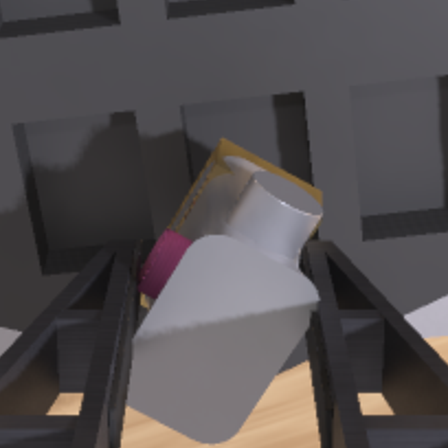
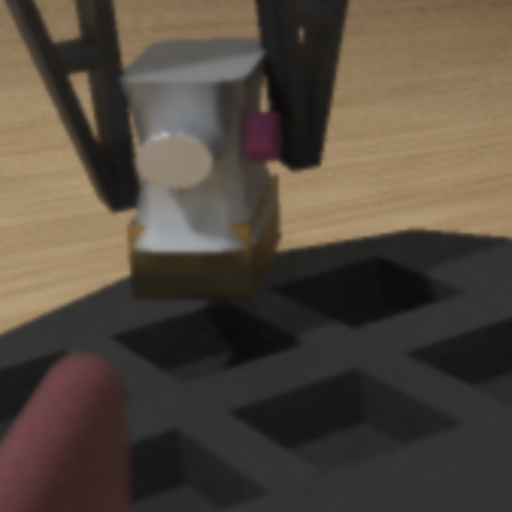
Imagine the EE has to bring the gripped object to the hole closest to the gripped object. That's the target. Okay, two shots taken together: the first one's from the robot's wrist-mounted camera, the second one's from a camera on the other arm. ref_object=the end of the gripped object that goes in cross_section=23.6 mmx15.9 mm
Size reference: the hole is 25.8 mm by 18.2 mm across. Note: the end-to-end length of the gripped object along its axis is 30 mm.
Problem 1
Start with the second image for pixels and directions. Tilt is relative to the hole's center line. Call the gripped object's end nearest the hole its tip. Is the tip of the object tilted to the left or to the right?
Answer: The tip is tilted to the left.
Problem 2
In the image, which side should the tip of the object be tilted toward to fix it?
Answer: Right
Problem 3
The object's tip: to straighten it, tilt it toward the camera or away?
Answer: Toward, by 2°.
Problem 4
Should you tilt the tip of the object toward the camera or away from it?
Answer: toward
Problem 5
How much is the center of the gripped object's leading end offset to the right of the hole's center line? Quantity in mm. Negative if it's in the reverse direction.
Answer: +2.0
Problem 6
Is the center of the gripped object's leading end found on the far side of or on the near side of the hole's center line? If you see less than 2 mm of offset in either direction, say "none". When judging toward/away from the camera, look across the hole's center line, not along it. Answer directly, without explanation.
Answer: Far side
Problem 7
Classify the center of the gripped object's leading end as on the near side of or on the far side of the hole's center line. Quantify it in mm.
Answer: Far side, 4.3 mm
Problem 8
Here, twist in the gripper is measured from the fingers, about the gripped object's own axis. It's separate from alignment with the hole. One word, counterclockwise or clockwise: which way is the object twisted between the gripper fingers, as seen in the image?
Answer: clockwise
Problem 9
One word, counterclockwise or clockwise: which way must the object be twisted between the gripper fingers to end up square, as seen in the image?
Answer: counterclockwise
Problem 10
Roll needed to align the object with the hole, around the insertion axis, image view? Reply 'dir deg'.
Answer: ccw 35
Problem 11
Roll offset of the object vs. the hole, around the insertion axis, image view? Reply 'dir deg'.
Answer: cw 35
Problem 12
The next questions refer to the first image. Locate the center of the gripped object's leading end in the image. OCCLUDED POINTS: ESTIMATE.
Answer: (231, 226)
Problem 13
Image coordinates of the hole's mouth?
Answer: (251, 177)
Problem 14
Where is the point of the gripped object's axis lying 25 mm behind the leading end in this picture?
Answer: (216, 321)
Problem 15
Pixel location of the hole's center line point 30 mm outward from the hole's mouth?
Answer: (259, 291)
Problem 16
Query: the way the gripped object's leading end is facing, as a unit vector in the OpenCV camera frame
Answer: [0.08, -0.29, 0.95]
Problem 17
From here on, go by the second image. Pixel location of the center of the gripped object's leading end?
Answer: (209, 272)
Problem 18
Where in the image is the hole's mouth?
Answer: (205, 339)
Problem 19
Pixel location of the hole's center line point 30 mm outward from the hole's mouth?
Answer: (169, 124)
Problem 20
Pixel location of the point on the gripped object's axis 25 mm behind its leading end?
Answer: (199, 92)
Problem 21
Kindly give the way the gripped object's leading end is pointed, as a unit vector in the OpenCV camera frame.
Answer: [0.03, 0.97, 0.26]
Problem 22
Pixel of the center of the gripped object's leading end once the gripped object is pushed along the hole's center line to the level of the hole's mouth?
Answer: (219, 327)
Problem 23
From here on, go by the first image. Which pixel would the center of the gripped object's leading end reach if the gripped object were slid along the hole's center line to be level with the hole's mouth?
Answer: (230, 199)
